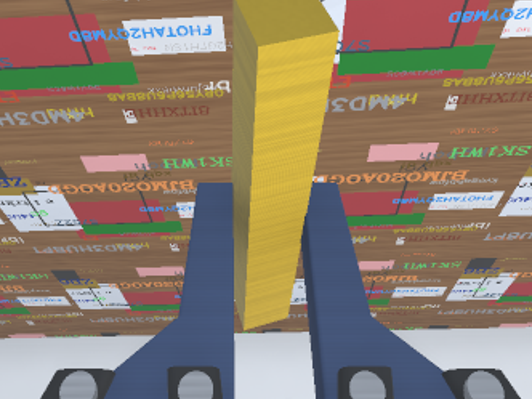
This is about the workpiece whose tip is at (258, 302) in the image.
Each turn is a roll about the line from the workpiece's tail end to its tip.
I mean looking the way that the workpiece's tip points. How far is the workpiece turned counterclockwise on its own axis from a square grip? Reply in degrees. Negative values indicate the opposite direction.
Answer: 16
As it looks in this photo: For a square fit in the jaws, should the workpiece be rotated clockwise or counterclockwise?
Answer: clockwise
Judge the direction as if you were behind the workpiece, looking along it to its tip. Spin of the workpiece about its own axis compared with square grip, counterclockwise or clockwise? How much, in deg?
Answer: counterclockwise, 16°
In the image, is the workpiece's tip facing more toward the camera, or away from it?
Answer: away
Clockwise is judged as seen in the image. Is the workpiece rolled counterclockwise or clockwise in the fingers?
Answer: counterclockwise
